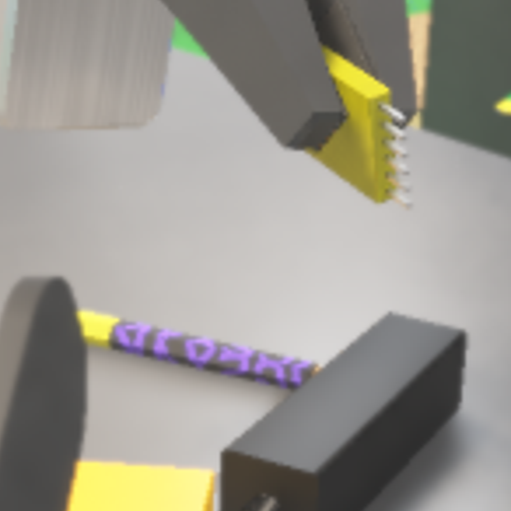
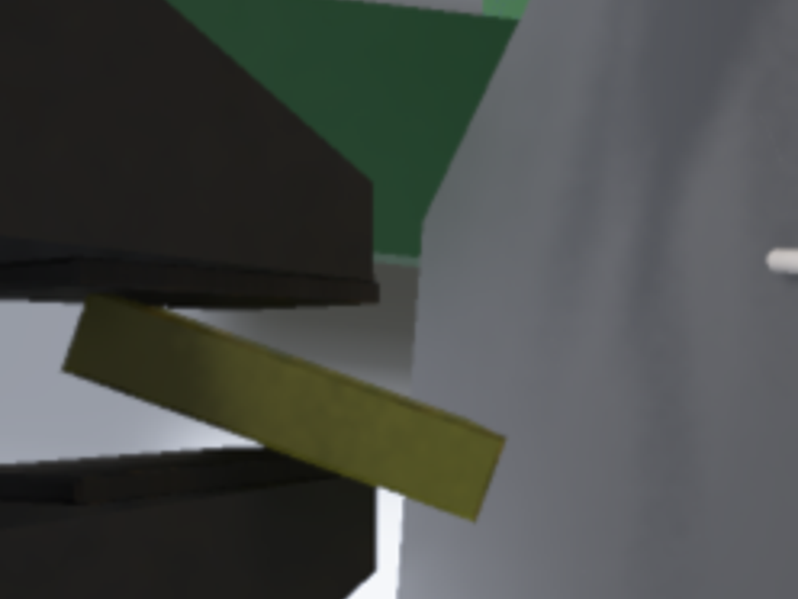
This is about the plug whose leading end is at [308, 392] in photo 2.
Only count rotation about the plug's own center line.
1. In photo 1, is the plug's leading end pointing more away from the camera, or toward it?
Toward
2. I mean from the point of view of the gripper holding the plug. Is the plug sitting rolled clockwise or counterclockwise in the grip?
Clockwise
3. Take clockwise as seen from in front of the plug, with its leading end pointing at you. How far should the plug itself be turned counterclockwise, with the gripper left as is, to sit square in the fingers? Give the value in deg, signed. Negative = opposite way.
-21
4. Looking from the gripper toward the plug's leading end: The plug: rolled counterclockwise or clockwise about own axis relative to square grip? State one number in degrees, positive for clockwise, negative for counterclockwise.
21
